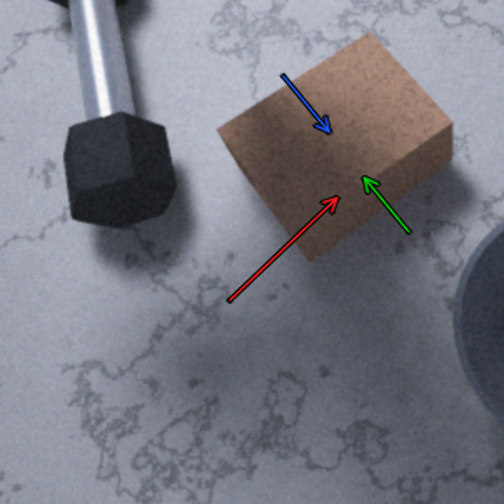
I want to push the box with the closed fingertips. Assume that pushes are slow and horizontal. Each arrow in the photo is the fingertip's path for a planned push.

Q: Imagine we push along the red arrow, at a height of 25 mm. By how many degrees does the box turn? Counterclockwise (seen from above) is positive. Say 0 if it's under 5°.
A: 14
